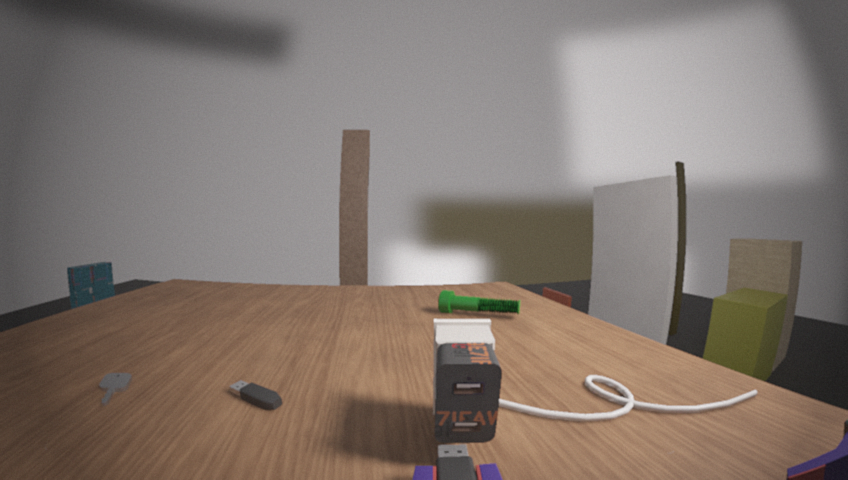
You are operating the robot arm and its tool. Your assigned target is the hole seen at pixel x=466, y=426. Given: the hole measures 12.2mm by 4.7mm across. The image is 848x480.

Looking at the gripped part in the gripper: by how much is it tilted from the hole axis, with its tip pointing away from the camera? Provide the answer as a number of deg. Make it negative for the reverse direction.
+6
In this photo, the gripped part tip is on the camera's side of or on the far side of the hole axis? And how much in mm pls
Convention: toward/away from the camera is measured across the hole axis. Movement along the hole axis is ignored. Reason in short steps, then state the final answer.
Tip at (452, 448), hole at (466, 426)
Gap along the axis ≈ 8.7 mm
Pushed straight in, it lands at (451, 436)
Its miss has a component of 8.9 px away from the camera
Scale that way ≈ 1.65 px/mm
Offset = 8.9 / 1.65 = 5.4 mm
Final answer: far side, 5.4 mm
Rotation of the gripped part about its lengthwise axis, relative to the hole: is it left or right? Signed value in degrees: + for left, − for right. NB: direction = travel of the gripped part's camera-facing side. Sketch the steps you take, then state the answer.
Across its tip, its midline runs from (438, 449) to (466, 448)
Matched to the hole, that would run from (438, 448) to (466, 448)
So it's rolled about 1° left
Final answer: +1
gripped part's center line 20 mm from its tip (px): (455, 476)
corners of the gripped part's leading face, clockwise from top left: (438, 444), (466, 444), (465, 452), (437, 452)
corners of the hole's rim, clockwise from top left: (452, 422), (480, 422), (479, 430), (452, 430)
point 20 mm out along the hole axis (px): (469, 455)
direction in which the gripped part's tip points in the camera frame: [-0.01, 0.09, 1.00]
